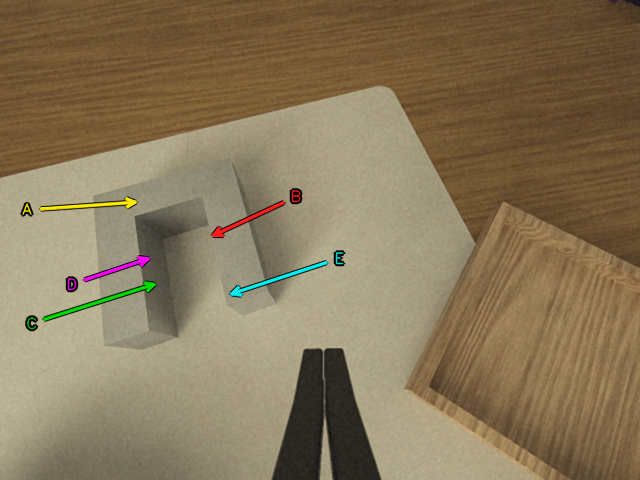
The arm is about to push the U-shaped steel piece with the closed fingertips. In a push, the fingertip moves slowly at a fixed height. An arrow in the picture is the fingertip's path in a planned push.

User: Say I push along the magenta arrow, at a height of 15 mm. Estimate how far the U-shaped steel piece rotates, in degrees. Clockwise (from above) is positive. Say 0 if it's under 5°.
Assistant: 0
